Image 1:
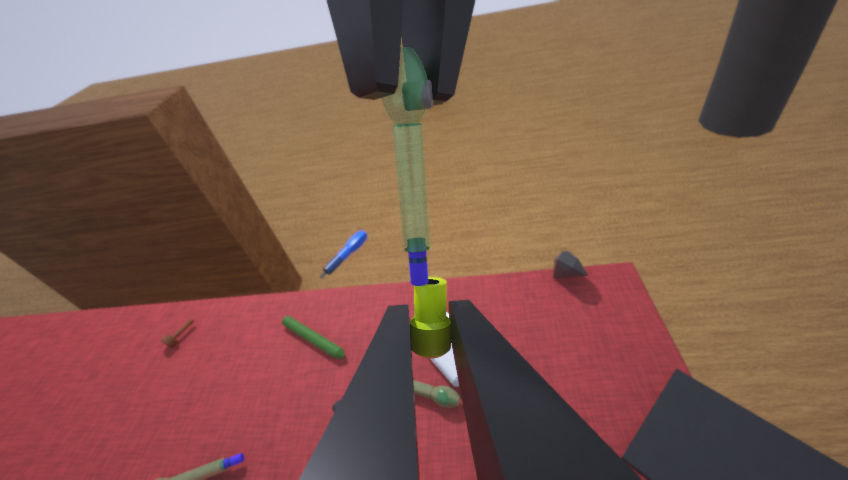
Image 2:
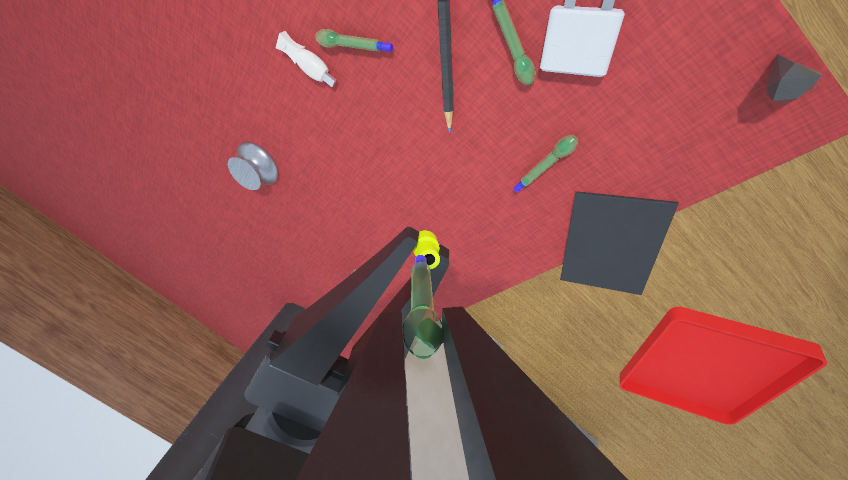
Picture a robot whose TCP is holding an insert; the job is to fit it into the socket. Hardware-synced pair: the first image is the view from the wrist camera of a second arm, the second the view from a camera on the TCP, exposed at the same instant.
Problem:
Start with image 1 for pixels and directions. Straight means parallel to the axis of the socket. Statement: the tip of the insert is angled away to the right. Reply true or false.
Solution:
true

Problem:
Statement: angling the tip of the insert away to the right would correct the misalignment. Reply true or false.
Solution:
false

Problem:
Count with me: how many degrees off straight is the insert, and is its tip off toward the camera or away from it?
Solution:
1.7 degrees, away from the camera.

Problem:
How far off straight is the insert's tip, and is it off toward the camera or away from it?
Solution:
1.7°, away from the camera

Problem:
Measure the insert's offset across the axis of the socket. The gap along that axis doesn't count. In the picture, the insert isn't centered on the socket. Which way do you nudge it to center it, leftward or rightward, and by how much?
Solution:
Rightward, 3 mm

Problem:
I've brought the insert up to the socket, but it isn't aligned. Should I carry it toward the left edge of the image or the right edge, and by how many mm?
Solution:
The right edge, 3 mm

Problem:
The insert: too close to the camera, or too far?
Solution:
Too close

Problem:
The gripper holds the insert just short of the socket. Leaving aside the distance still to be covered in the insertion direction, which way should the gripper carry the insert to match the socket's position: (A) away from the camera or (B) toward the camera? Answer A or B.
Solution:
A

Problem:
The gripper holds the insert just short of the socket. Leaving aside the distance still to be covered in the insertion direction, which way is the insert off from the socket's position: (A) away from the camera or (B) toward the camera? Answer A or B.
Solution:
B
